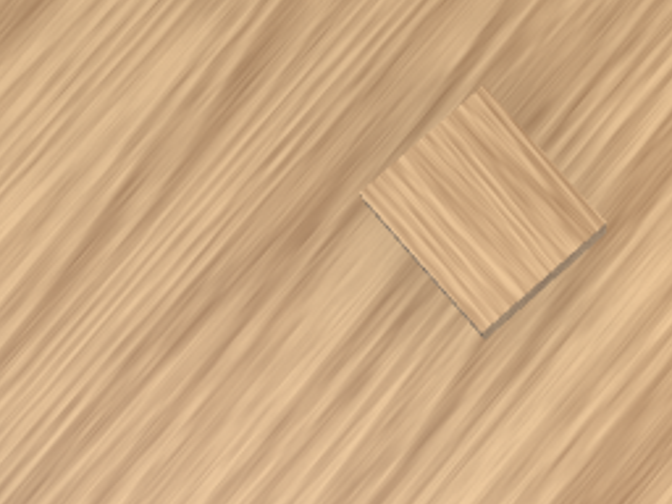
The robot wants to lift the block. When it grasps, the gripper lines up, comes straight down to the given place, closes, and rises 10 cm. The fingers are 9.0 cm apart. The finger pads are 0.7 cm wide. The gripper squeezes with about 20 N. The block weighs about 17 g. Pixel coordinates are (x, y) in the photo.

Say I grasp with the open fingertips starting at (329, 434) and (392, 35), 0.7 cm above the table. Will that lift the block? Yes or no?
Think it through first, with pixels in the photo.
Way in: clear.
The fingers overlap it by 1.3 cm from their tips.
They meet a corner or a slope.
That's too steep for friction to hold.
Answer: No
